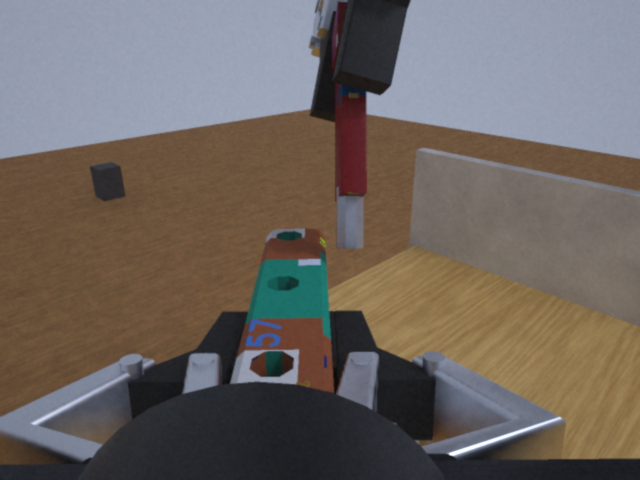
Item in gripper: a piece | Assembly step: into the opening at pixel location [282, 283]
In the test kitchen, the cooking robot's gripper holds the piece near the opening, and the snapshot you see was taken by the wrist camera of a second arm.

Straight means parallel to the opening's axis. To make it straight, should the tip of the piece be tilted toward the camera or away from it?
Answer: The tip should be tilted 24° away from the camera.
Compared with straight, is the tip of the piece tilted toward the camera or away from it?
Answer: The tip is tilted 24° toward the camera.
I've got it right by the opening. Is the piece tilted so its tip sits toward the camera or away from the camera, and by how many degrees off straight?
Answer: Tip toward the camera, 24°
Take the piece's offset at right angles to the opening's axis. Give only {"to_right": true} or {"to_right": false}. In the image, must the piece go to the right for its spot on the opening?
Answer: {"to_right": false}
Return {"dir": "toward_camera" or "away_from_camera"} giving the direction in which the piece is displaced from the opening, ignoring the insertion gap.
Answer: {"dir": "away_from_camera"}
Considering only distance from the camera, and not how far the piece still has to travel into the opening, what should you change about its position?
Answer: Move it closer to the camera
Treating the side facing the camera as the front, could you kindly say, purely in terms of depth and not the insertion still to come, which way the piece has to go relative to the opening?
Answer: Toward the front
